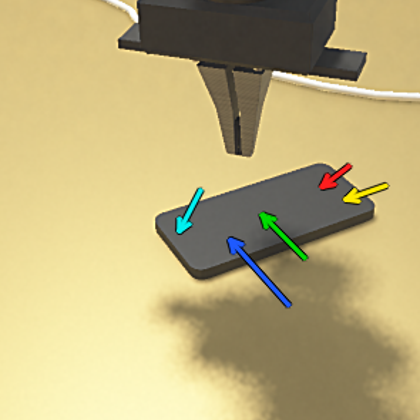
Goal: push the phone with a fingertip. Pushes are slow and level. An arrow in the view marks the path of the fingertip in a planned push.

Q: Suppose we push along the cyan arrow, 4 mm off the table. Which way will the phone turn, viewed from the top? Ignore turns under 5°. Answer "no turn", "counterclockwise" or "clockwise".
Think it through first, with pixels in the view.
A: The push goes from (200, 190) to (179, 231).
In the view, it goes mostly down.
The center of mass is at (265, 216).
The push's line passes left of the center of mass.
Pushing down, left of the center of mass, turns it counterclockwise.
Answer: counterclockwise
